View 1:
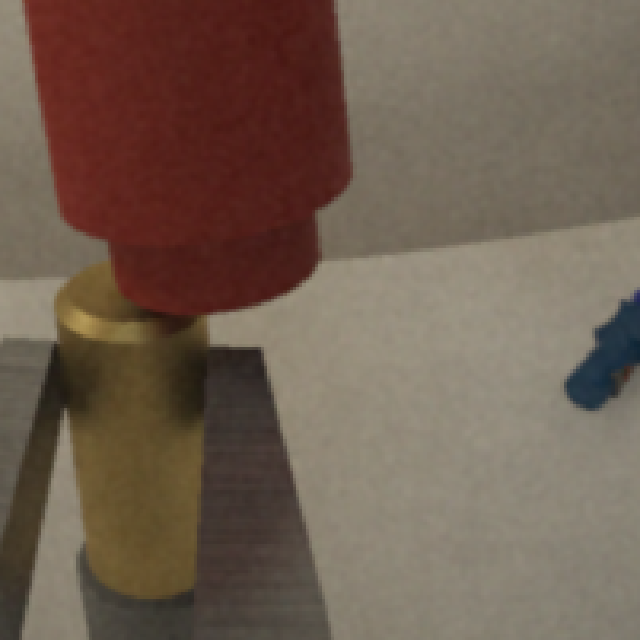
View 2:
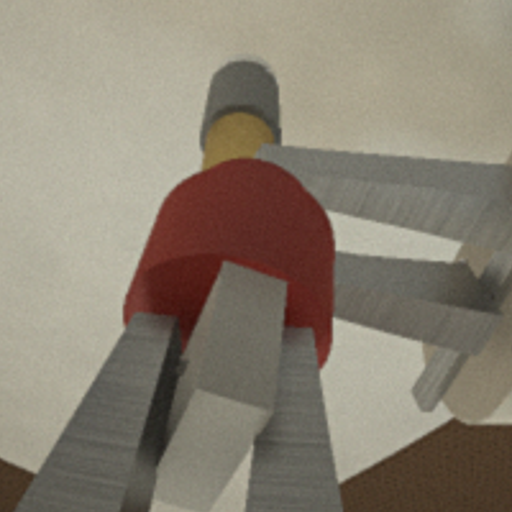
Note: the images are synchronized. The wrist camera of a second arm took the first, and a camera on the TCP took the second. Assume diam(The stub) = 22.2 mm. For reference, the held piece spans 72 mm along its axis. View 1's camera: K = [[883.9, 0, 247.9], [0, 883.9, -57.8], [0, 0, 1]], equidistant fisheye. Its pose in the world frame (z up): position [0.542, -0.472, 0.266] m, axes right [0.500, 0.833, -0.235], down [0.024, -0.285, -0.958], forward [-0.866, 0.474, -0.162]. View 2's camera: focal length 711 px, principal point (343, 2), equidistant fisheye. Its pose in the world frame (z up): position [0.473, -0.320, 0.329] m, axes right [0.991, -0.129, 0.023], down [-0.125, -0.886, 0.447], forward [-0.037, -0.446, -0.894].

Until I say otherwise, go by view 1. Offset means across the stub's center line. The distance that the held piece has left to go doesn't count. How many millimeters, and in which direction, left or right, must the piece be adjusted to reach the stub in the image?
12.4 mm, left
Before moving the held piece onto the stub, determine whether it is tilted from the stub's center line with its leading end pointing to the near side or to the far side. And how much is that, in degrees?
4.6 degrees to the near side
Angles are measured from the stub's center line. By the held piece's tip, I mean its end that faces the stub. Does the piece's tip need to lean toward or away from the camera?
It needs to lean away from the camera.
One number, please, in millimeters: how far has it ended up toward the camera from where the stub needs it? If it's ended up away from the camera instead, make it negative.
+1.3 mm
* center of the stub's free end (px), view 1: (130, 288)
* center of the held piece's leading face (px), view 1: (217, 266)
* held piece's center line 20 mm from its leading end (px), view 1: (197, 132)
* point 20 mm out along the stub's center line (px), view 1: (123, 161)
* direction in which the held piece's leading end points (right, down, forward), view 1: [0.12, 0.99, 0.09]
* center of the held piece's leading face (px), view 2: (251, 208)
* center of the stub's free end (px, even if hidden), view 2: (234, 240)
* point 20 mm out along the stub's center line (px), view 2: (231, 287)
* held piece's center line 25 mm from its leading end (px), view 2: (237, 277)
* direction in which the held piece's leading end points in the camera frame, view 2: [0.01, -0.32, 0.95]
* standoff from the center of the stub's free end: 4.0 mm
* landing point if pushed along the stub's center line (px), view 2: (251, 200)
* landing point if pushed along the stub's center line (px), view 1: (218, 290)
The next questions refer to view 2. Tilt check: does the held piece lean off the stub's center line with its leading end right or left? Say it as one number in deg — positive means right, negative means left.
+5.8
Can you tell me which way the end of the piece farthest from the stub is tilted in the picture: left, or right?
Left
